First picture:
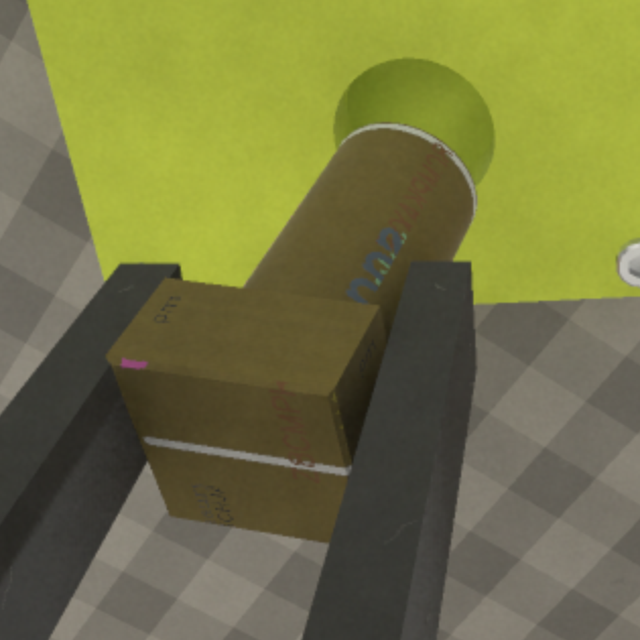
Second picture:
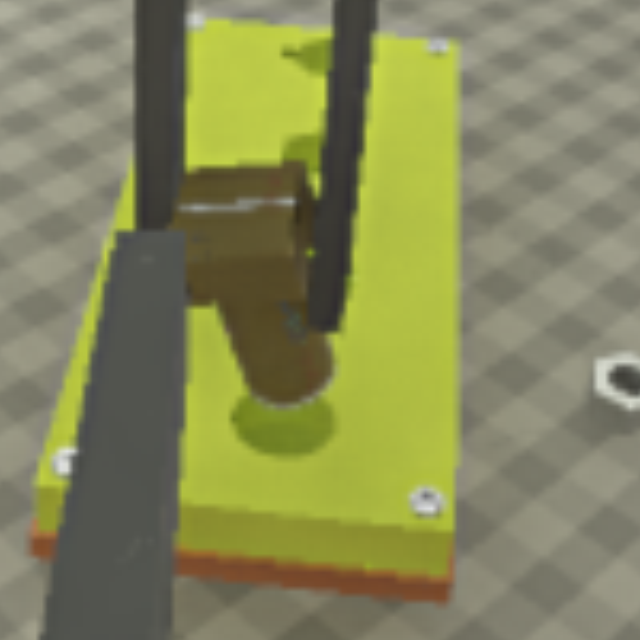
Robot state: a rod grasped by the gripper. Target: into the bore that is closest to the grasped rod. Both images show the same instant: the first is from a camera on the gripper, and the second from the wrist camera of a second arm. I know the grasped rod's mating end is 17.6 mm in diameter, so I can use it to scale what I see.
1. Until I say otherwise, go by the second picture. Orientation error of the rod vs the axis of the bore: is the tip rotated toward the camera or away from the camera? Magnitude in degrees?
11° away
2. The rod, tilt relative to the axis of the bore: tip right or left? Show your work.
Tip at (290,370)
30 mm back along its center line: (253,265)
If it were straight, that would be at (300,242)
The difference has a component of 44.5 px left
At about 5.78 px/mm, that's 44.5 / 5.78 = 7.7 mm
Its rear end leans asin(7.7 / 30) = 15° that way, so its tip points right
=> right
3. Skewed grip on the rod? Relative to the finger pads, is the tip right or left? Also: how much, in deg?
14° right
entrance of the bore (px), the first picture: (414,136)
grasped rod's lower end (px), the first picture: (405,186)
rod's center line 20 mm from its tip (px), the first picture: (341,294)
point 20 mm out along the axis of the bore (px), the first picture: (394,201)
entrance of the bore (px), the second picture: (284,419)
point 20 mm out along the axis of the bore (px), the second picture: (290,342)
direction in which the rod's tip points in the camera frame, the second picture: [0.23, 0.62, 0.75]
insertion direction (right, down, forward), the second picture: [-0.04, 0.76, 0.65]
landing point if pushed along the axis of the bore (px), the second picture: (285,423)
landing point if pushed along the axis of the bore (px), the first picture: (418,143)
